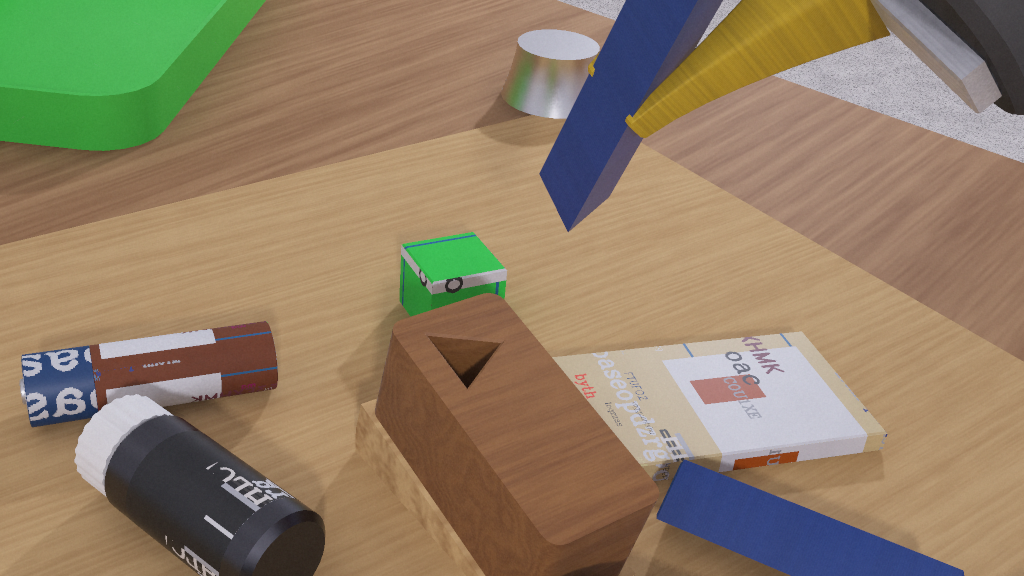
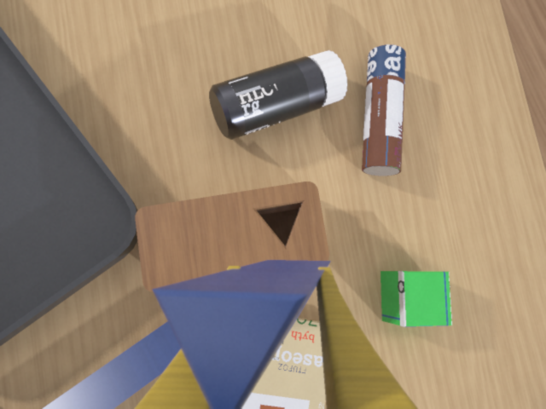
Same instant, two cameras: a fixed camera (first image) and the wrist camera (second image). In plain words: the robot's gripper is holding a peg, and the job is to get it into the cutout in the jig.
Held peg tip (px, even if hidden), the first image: [571, 202]
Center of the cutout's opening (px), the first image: [465, 353]
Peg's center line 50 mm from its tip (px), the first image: [652, 53]
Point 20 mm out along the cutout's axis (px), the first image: [481, 300]
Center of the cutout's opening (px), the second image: [281, 219]
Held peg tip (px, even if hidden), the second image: [299, 278]
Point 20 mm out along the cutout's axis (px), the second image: [281, 214]
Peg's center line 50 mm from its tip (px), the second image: [268, 304]
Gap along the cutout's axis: 45 mm
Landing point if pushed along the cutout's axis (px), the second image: [293, 271]
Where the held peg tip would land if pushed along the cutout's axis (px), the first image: [529, 326]
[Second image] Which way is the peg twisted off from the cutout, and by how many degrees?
Clockwise, 10°
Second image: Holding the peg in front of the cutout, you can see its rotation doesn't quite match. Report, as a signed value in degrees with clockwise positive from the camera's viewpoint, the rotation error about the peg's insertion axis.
+10 degrees
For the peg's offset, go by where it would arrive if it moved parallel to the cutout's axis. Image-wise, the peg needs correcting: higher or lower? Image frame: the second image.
Higher
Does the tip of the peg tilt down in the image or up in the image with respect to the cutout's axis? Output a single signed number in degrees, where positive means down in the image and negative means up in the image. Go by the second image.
-2
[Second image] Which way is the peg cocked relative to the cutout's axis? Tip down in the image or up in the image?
Up
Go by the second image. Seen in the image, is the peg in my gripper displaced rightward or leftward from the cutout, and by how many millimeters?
Rightward, 5 mm
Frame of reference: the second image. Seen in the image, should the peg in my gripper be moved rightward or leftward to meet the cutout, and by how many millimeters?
Leftward, 5 mm
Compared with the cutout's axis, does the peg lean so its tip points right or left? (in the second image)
Right
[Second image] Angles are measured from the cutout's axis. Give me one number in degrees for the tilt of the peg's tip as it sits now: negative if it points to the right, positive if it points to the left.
-10°
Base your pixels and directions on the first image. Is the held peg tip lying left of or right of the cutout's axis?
Right
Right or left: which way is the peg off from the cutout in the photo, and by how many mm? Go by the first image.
Right, 14 mm
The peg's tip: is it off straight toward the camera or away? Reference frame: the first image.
Away, by 7°.
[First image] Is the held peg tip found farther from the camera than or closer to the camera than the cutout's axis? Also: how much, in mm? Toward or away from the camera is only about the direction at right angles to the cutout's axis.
Farther, 17 mm
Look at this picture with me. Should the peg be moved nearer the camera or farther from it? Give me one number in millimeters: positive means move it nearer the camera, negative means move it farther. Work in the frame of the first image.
+17 mm
